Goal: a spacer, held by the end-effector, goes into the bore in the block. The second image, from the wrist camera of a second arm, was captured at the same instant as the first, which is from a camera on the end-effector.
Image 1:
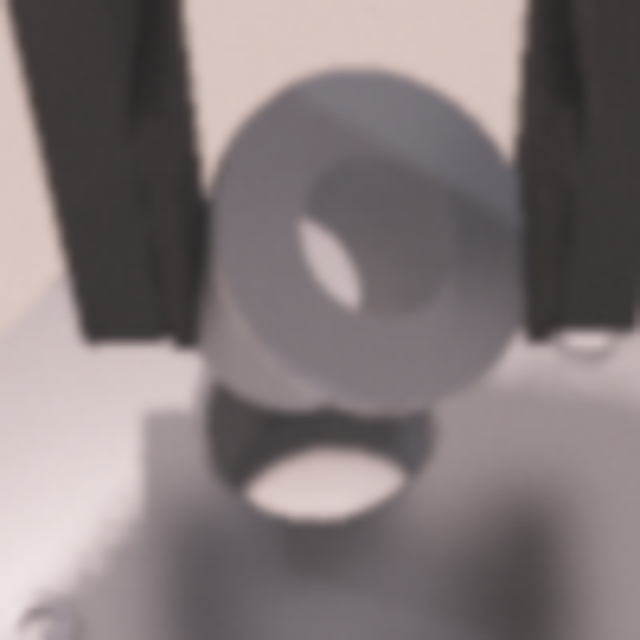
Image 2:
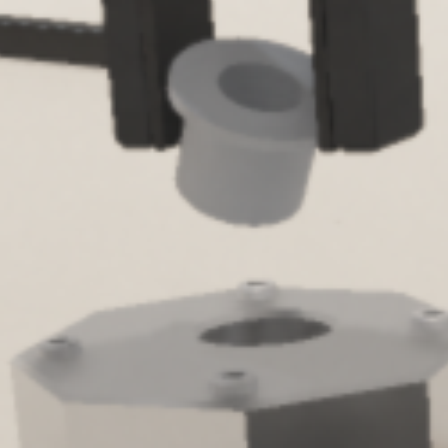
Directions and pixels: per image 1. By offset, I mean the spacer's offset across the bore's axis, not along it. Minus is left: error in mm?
-1.9 mm
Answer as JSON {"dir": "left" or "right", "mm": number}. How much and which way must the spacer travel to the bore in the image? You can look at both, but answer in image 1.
{"dir": "right", "mm": 1.9}
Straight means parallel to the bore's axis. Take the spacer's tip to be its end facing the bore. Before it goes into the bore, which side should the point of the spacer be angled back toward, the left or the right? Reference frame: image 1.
It should be angled back toward the right.
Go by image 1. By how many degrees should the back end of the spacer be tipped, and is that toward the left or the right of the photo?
23°, toward the left.
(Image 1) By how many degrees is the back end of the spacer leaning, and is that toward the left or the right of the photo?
23°, toward the right.
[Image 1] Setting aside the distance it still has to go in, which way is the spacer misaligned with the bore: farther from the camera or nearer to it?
Nearer
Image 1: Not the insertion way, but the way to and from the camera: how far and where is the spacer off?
1.0 mm too close to the camera
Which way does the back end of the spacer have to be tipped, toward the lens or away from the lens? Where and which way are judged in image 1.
Away from the lens
